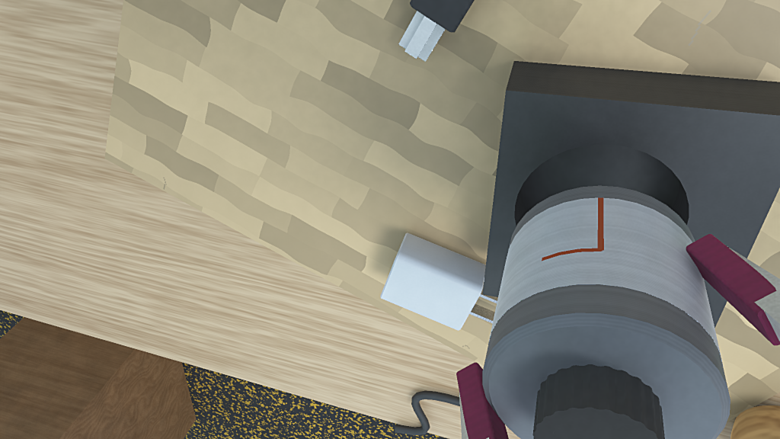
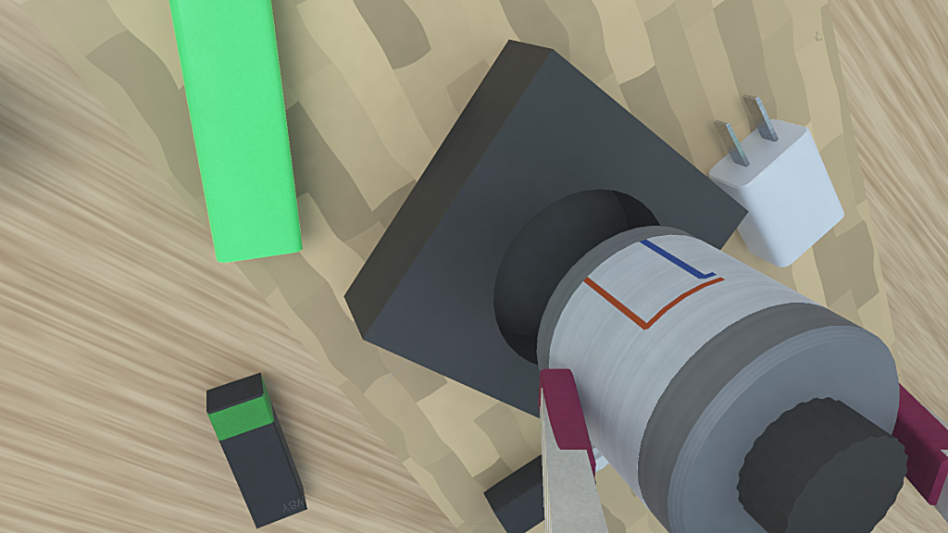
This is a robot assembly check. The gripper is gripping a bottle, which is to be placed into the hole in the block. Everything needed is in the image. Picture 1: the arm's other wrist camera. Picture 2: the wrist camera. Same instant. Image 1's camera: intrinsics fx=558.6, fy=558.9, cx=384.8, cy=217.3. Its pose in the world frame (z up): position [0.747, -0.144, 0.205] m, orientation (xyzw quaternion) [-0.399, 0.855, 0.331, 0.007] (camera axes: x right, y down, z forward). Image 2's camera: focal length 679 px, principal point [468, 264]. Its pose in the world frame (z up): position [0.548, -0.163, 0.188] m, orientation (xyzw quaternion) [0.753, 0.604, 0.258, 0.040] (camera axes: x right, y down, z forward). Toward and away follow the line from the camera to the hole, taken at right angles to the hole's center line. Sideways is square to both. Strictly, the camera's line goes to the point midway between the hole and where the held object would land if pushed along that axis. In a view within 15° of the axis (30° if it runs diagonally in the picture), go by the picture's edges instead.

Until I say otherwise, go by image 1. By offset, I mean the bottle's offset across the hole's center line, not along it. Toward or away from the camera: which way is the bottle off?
Toward the camera
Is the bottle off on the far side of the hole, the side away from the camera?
No
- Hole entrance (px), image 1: [597, 217]
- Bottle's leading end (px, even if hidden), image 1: [597, 257]
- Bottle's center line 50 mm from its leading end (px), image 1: [597, 378]
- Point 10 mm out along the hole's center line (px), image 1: [598, 233]
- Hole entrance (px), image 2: [584, 283]
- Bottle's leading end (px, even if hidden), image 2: [628, 322]
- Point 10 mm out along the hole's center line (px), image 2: [601, 297]
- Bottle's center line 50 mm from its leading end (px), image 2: [765, 433]
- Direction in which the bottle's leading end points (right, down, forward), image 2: [-0.36, -0.38, 0.85]
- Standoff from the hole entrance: 24 mm
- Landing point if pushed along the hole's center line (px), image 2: [583, 285]
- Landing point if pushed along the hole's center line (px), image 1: [596, 215]
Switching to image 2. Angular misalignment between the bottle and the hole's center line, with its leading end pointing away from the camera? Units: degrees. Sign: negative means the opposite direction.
-1
